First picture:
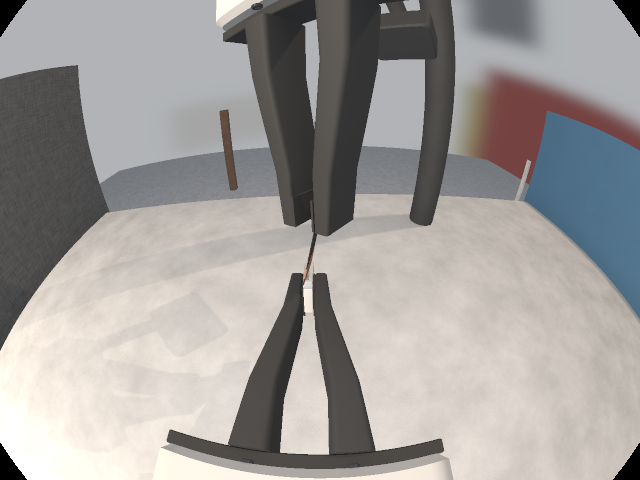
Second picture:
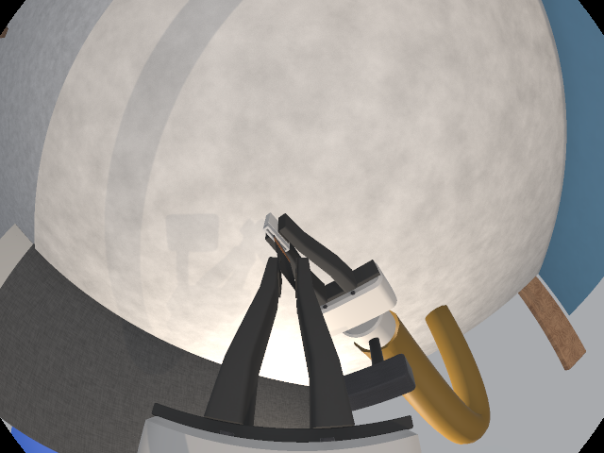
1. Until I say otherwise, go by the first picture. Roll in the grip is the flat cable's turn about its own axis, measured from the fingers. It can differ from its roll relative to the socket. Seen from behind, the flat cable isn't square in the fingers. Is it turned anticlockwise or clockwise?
anticlockwise
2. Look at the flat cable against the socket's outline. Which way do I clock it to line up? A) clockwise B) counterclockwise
B
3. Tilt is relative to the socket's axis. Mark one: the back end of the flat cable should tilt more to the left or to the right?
left
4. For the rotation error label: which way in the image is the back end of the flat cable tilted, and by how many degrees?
Right, 11.2°
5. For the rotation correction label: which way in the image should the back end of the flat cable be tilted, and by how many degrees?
Left, 11.2°
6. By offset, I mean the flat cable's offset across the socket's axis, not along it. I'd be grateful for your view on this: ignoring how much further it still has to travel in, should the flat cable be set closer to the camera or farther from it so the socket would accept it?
farther
